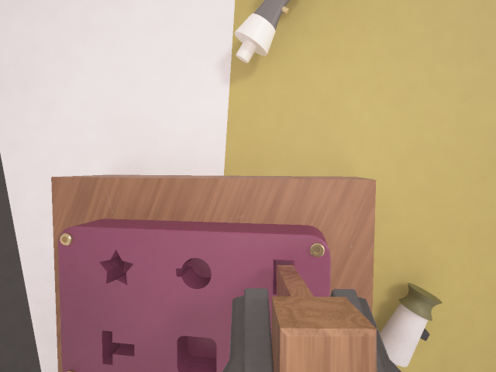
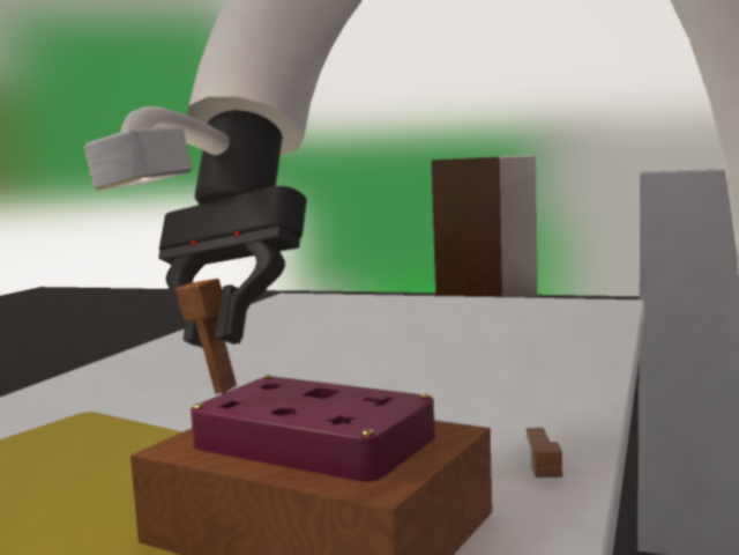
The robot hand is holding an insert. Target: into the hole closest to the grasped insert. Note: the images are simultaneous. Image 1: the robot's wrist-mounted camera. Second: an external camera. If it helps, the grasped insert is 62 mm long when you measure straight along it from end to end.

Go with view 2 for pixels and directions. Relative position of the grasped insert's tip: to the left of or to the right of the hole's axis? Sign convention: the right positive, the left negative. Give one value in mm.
-2.2
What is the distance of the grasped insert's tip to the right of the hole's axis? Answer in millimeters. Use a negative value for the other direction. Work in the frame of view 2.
-2.2
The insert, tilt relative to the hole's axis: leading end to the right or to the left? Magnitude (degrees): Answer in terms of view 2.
10° right
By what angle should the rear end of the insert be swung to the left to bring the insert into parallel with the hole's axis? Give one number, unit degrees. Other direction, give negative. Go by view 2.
-10
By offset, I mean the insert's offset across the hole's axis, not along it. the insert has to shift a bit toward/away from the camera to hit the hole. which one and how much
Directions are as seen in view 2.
away, 0.8 mm
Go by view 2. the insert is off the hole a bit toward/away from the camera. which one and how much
toward, 0.8 mm
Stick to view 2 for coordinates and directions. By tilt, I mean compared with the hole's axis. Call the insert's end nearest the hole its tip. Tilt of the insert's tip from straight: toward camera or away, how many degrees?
Toward, 2°
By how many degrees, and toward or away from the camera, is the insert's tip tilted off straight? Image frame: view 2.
2 degrees, toward the camera.
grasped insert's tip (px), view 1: (284, 281)
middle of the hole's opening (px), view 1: (282, 278)
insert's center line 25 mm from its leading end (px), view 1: (295, 305)
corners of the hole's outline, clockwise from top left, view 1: (273, 261), (292, 261), (292, 296), (273, 295)
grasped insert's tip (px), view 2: (226, 389)
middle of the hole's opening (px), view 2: (231, 403)
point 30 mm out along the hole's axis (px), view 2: (227, 351)
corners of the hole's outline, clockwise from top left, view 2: (217, 406), (233, 399), (244, 401), (228, 408)
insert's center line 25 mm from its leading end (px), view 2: (214, 347)
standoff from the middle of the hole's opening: 8.6 mm
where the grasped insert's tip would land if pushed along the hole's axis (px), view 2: (227, 404)
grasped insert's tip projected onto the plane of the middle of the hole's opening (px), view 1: (285, 273)
